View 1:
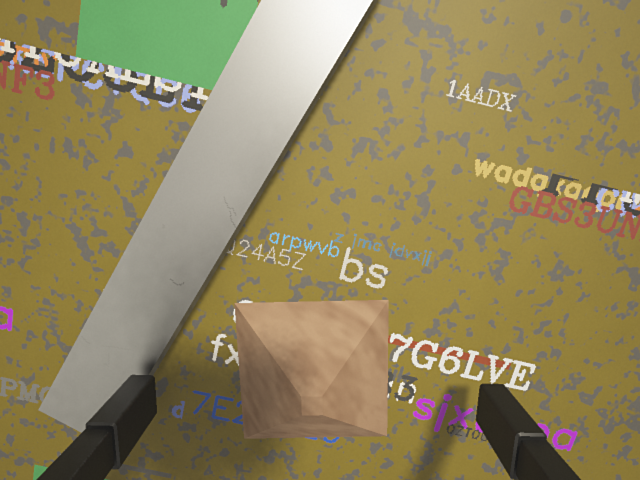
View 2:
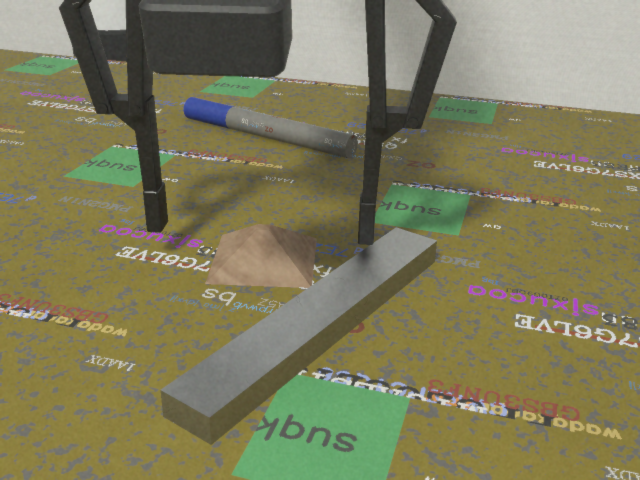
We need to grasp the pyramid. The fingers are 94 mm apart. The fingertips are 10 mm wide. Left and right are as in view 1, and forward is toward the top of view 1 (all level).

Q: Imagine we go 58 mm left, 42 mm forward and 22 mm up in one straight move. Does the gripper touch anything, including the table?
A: No.
